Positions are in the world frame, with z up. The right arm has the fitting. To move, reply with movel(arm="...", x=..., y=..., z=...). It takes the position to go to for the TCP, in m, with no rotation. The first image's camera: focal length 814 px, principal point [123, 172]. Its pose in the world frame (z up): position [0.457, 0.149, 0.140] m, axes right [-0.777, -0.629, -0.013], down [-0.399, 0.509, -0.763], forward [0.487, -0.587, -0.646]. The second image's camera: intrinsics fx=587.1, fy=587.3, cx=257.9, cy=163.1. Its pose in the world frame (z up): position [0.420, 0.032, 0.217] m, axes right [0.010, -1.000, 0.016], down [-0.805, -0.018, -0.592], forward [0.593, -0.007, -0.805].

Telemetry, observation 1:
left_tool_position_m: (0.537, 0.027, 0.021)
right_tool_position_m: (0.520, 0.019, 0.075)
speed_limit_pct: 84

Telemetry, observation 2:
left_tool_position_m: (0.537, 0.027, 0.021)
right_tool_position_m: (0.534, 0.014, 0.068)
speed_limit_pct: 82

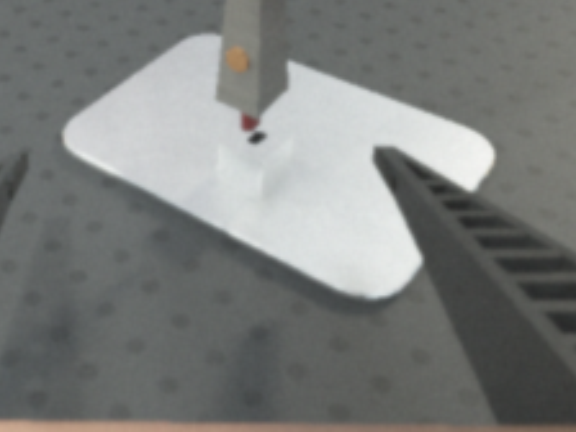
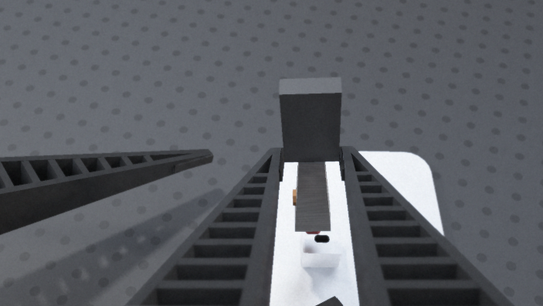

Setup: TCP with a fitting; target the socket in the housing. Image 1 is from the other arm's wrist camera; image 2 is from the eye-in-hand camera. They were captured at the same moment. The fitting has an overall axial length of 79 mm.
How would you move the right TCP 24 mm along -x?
movel(arm="right", x=0.510, y=0.014, z=0.068)
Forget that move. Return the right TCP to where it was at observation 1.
movel(arm="right", x=0.520, y=0.019, z=0.075)
